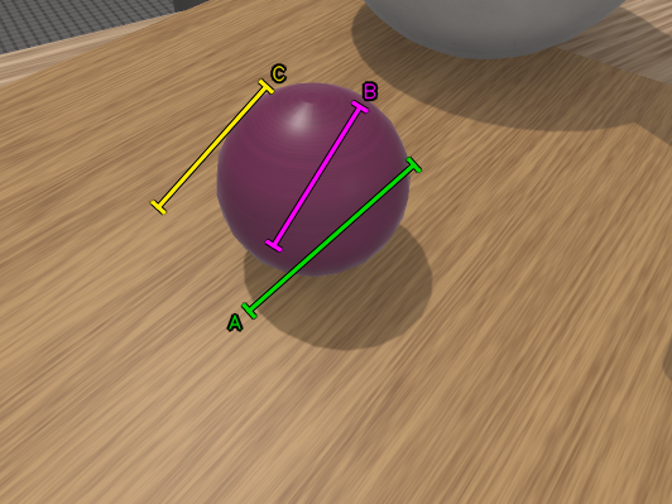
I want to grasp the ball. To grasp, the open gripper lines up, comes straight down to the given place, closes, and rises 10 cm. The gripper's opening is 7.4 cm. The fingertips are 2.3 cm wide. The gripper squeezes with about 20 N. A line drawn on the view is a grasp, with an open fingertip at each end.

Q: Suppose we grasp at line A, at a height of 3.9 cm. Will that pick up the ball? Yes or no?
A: No
